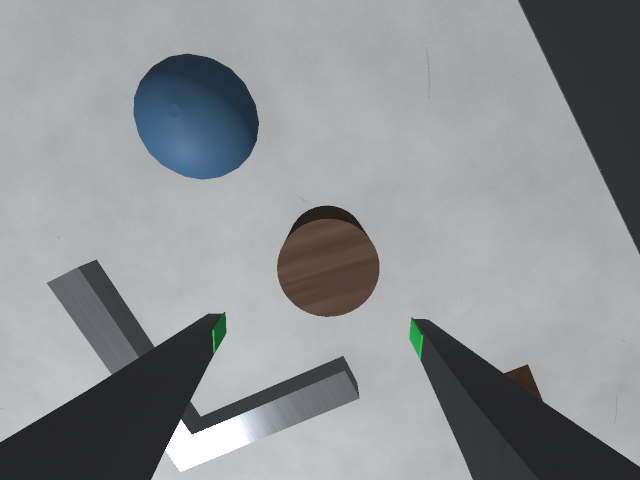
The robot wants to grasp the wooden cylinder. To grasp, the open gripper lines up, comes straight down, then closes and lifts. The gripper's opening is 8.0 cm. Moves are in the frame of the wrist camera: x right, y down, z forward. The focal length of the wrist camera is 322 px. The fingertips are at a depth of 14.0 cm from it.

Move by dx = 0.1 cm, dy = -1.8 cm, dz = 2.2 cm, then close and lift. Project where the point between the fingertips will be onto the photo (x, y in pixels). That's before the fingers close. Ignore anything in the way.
(320, 278)

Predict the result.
It's held firmly, and lifts cleanly.
